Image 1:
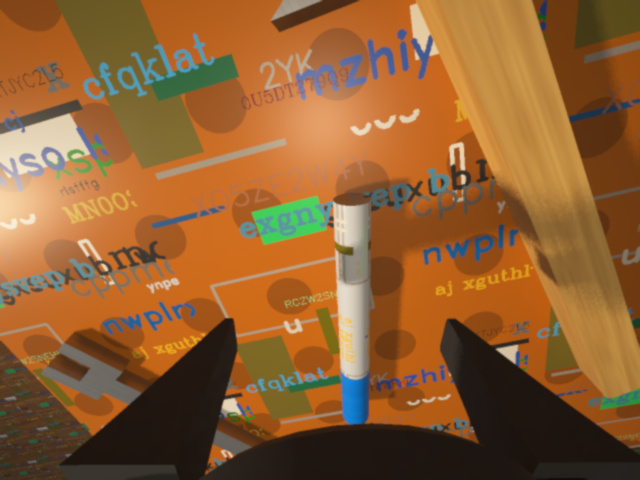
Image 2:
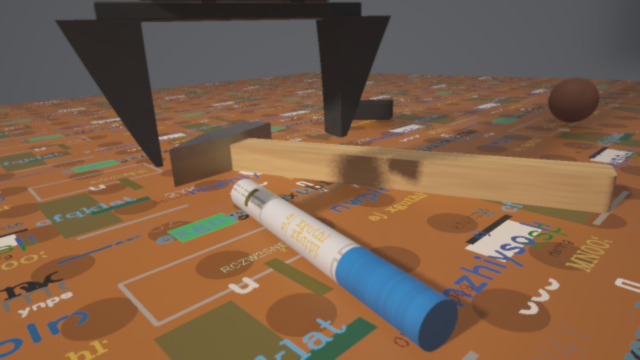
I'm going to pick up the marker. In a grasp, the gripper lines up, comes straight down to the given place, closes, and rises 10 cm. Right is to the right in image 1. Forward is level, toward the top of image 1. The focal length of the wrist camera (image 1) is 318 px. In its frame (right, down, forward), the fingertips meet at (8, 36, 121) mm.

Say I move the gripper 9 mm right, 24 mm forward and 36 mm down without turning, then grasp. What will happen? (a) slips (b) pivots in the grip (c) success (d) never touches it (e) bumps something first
c

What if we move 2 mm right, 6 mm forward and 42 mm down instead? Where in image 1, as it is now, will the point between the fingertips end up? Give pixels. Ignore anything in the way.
(337, 263)

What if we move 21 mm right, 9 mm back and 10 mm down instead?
(388, 332)

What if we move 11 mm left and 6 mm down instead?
(310, 321)

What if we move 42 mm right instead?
(450, 332)

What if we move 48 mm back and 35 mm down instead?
(333, 353)

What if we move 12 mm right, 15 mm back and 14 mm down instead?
(363, 336)

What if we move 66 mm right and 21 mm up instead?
(549, 378)

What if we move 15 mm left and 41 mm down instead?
(303, 274)
